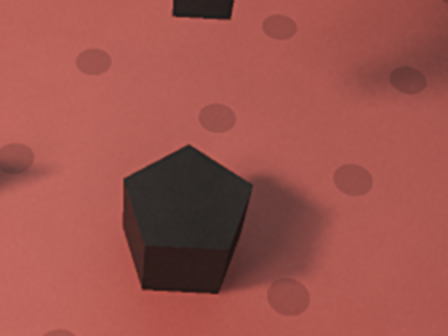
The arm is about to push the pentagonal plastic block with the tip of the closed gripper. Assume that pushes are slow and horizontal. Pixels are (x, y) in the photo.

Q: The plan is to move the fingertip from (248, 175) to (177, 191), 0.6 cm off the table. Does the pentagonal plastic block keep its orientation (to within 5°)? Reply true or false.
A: false
